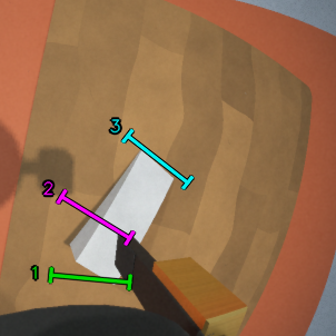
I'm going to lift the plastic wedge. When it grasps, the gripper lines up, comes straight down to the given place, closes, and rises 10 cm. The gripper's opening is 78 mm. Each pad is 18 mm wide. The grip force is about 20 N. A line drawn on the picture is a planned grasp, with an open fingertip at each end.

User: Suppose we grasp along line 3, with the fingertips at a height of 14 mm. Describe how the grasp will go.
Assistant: The fingers miss it, and close on air.
